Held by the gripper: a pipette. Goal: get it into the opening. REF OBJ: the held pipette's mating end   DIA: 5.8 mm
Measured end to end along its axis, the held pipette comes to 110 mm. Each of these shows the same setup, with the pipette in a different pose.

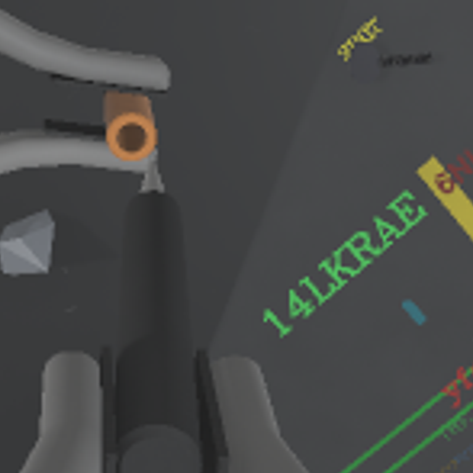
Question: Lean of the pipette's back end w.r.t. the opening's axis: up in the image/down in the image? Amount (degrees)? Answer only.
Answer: 0°

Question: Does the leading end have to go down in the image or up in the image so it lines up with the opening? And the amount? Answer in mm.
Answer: down, 1.3 mm

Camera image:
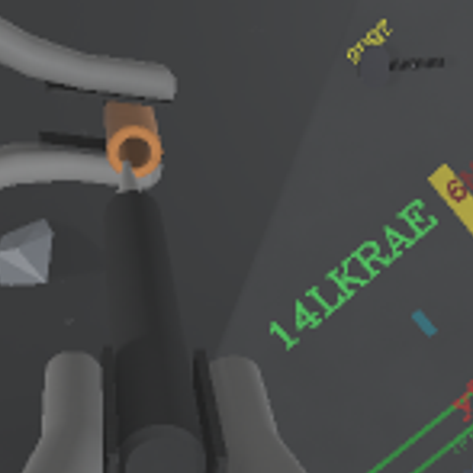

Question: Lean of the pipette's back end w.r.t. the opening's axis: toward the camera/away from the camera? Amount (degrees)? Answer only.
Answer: 0°

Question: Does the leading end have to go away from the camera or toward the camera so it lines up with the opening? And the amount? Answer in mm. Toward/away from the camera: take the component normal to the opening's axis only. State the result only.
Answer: toward, 0.9 mm

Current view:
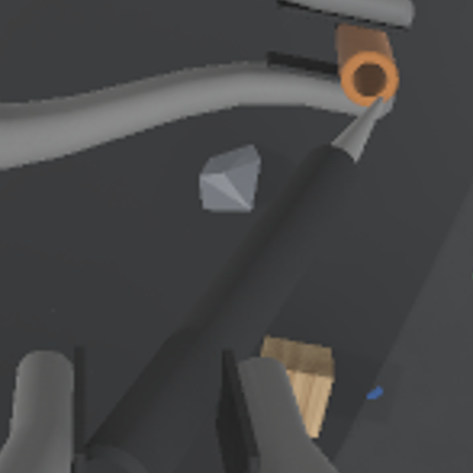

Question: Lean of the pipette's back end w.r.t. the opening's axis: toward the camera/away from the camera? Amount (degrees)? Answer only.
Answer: away, 2°

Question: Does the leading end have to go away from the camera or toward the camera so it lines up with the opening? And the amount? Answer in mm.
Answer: toward, 3.7 mm

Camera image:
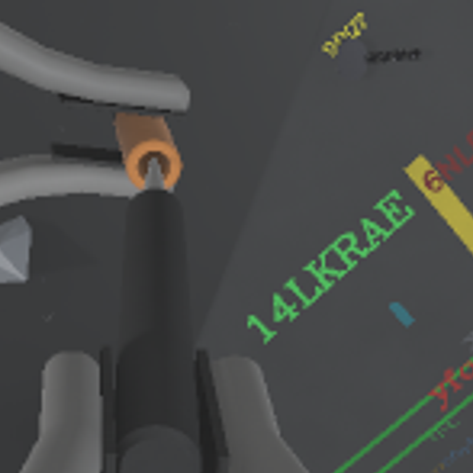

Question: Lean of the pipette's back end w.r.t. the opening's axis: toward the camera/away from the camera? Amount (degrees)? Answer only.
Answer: toward, 2°

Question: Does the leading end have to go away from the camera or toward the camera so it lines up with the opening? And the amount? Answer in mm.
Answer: away, 1.4 mm

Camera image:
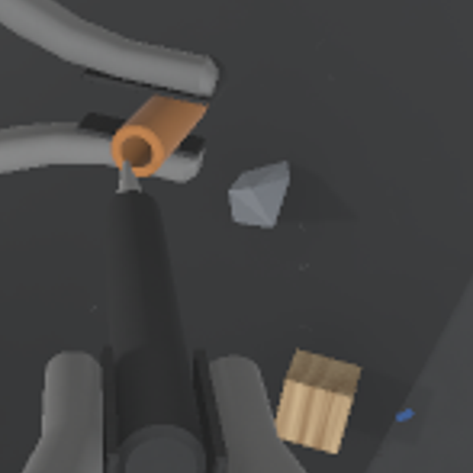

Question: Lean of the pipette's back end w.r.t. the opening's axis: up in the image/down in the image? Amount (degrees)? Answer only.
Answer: up, 6°

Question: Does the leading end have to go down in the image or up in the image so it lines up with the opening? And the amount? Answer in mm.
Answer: up, 2.2 mm

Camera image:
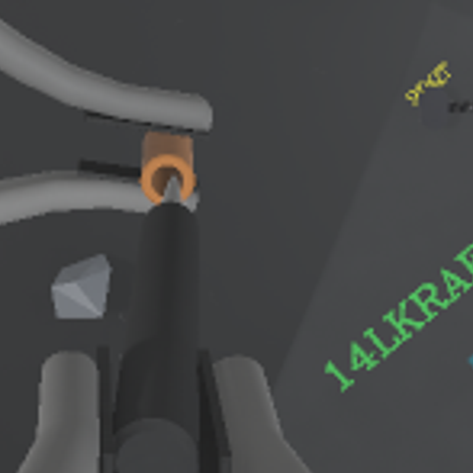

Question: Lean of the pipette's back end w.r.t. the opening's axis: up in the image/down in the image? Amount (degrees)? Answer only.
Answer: 0°

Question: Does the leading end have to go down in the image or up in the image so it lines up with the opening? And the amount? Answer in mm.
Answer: down, 1.7 mm
